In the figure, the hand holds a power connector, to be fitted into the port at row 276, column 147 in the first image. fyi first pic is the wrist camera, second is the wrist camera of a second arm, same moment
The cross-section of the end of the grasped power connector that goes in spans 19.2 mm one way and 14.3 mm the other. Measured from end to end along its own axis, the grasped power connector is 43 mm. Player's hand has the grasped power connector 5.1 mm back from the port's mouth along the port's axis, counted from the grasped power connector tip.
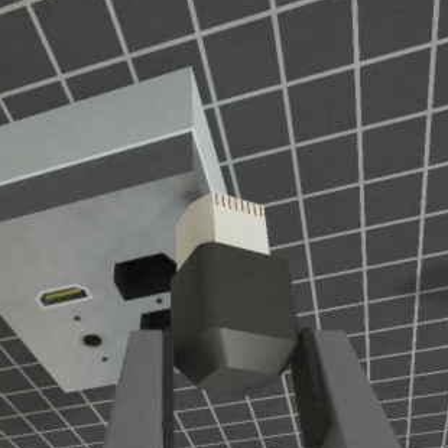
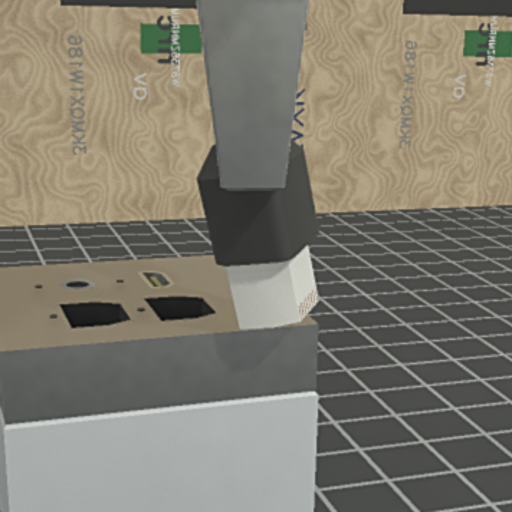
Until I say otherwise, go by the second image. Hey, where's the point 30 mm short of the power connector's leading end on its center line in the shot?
(257, 193)
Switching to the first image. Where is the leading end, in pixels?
(223, 216)
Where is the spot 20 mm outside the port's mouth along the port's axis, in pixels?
(144, 330)
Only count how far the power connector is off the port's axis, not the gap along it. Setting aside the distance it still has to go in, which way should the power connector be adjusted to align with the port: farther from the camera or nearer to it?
Farther
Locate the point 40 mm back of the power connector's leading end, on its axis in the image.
(236, 369)
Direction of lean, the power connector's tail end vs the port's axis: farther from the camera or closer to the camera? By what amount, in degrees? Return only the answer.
farther, 13°
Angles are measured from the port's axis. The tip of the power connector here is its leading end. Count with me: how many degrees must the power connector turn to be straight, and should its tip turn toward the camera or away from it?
13 degrees, away from the camera.
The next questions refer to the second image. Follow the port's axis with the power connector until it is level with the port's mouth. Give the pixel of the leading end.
(281, 333)
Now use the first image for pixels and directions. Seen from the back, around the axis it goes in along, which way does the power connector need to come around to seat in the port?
Counterclockwise
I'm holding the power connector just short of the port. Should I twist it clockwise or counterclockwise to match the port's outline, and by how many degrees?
Counterclockwise, 40 degrees.
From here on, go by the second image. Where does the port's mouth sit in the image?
(180, 307)
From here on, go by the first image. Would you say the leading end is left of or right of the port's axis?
right
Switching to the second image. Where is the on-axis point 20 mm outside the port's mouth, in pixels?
(180, 231)
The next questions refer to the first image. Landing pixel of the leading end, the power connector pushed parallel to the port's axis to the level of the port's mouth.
(222, 203)
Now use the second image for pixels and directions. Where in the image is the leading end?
(282, 313)
